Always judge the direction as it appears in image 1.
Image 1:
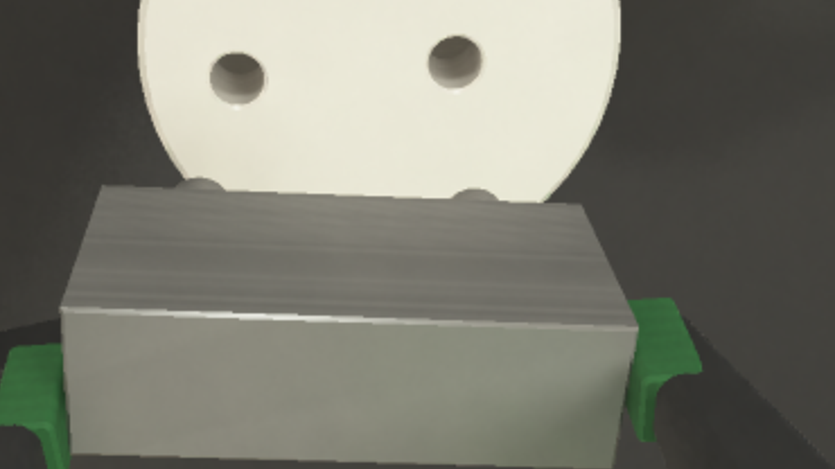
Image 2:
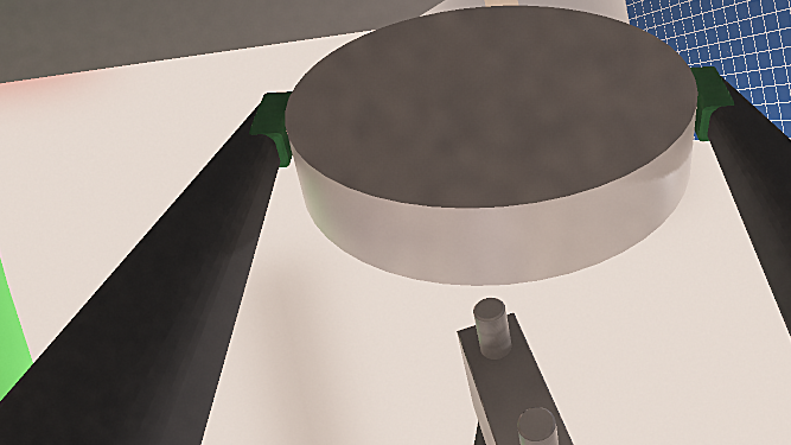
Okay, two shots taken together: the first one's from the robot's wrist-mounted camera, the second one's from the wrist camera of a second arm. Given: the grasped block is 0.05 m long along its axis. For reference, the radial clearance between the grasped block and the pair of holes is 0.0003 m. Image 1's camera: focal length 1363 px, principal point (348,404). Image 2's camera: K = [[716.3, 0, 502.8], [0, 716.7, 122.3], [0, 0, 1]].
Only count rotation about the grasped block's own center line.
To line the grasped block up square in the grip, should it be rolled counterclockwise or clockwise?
counterclockwise

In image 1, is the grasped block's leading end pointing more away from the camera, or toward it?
away
